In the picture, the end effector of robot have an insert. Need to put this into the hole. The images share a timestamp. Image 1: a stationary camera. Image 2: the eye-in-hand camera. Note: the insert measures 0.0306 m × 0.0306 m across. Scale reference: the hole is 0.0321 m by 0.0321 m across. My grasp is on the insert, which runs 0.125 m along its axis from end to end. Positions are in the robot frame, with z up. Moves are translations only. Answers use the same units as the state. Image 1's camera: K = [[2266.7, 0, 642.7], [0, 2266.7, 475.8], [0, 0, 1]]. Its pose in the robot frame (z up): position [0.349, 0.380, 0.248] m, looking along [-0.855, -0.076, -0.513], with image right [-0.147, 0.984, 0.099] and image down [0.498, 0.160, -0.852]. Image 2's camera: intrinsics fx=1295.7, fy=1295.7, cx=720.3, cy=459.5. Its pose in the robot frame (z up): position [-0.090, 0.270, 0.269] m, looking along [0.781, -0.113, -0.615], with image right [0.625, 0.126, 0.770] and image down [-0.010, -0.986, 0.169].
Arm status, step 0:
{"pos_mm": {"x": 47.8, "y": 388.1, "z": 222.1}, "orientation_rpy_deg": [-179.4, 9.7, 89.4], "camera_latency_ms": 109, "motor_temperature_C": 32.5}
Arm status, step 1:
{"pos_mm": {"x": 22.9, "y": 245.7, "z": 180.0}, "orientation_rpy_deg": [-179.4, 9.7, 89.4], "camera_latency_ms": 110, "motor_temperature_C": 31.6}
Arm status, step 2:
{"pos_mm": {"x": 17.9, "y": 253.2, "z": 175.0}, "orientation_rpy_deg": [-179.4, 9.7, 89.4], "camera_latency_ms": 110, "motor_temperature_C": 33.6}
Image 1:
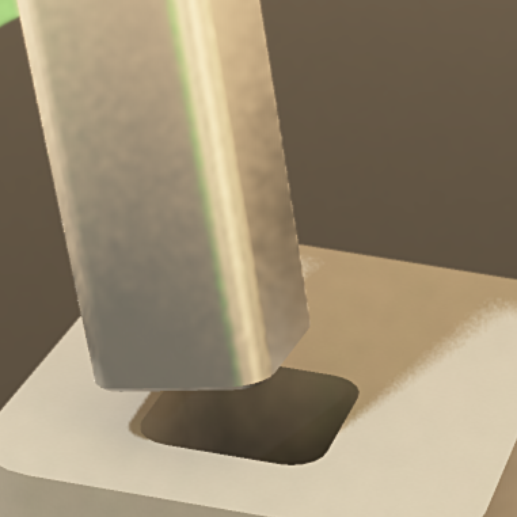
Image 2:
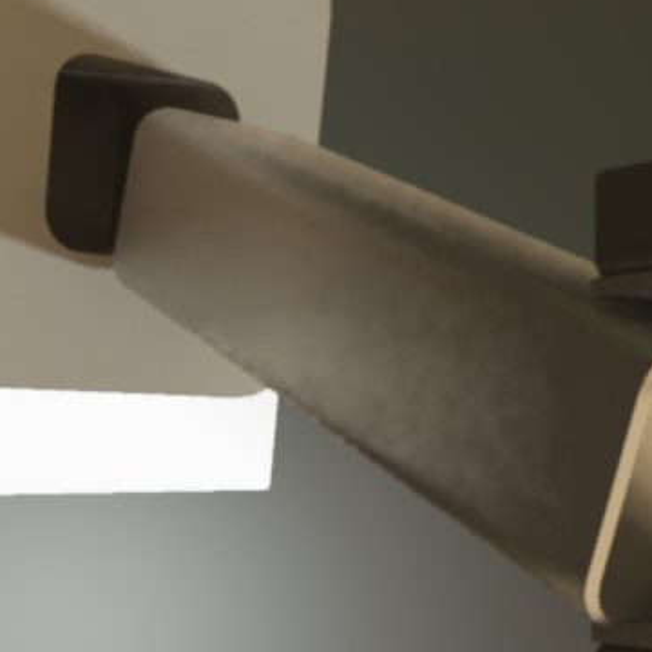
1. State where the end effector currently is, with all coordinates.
{"x": 17.9, "y": 253.2, "z": 175.0}
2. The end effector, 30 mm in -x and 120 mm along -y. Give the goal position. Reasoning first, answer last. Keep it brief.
Now at {"x": 17.9, "y": 253.2, "z": 175.0}
Move by {"x": -30.0, "y": -120.0, "z": 0.0}
x: 17.9 - 30.0 = -12.1
y: 253.2 - 120.0 = 133.2
z: 175.0 + 0.0 = 175.0
Answer: {"x": -12.1, "y": 133.2, "z": 175.0}
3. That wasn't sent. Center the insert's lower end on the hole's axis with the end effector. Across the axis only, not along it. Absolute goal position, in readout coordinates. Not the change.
{"x": 12.1, "y": 259.5, "z": 175.0}
